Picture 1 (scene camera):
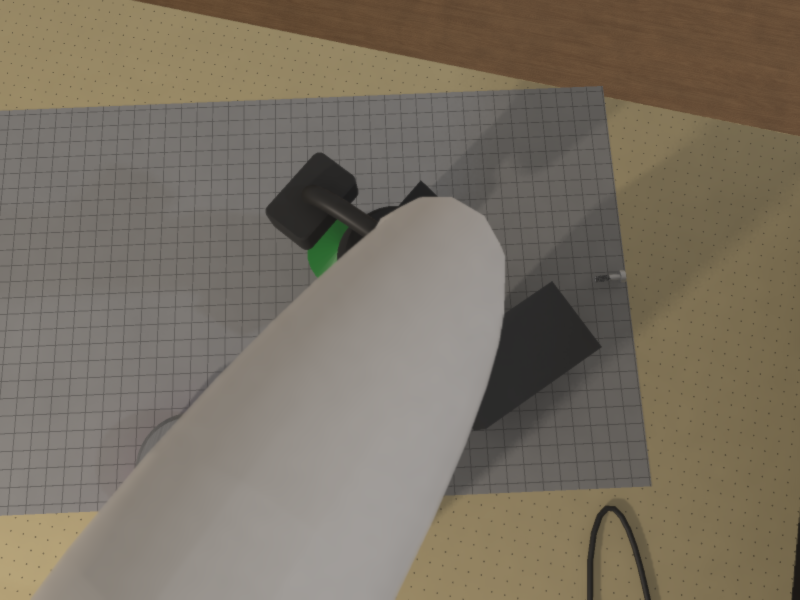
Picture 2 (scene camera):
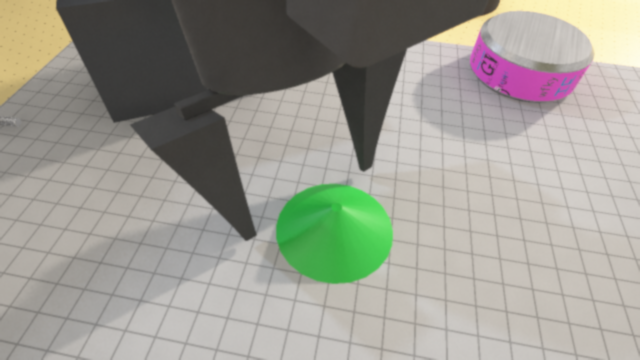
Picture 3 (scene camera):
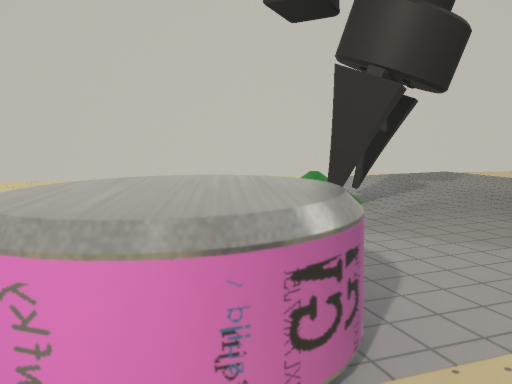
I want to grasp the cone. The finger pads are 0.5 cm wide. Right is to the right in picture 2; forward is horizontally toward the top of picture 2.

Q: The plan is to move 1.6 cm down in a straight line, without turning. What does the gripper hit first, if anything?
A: The table
